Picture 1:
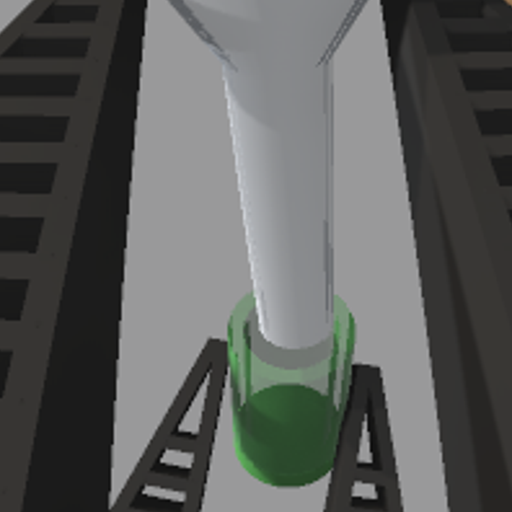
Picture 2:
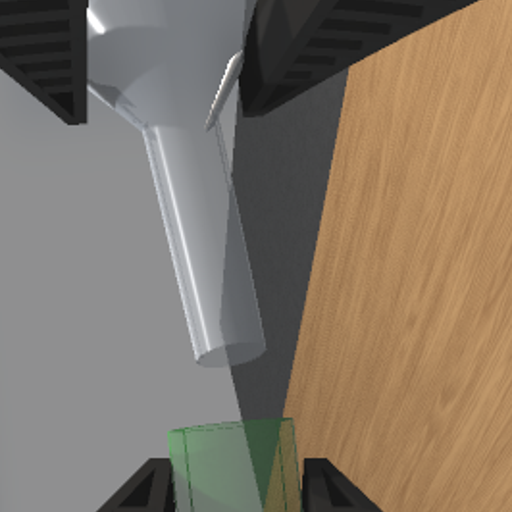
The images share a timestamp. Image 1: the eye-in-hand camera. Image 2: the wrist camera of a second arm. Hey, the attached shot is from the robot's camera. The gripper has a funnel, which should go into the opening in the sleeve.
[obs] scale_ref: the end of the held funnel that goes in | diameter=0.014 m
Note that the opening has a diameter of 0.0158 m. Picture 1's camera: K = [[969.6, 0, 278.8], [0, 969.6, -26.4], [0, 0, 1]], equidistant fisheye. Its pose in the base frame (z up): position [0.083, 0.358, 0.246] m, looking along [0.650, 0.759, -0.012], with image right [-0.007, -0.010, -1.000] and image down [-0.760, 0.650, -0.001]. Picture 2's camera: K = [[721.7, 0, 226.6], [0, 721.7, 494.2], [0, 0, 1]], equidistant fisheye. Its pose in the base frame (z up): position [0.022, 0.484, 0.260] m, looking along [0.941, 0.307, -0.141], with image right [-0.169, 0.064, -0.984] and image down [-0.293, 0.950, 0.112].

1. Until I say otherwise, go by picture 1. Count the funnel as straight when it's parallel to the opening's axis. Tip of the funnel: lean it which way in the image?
Left
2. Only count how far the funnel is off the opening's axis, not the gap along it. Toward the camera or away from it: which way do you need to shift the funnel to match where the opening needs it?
Away
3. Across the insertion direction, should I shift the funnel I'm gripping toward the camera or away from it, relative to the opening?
I should shift it away from the camera.
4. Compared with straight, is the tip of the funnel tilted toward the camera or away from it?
The tip is tilted 10° toward the camera.
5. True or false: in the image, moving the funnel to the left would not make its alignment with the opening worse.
True
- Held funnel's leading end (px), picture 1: (296, 322)
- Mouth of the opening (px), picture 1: (291, 329)
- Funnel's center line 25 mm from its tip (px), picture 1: (287, 192)
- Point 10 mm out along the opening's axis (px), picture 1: (292, 293)
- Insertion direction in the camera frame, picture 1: [-0.01, 0.83, 0.56]
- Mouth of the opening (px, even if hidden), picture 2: (230, 425)
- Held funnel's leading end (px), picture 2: (231, 355)
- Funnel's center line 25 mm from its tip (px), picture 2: (201, 219)
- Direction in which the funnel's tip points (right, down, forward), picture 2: [0.20, 0.97, -0.12]
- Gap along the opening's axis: 10.7 mm
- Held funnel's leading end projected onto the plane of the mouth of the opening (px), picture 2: (238, 422)
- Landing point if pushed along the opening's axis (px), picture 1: (295, 360)
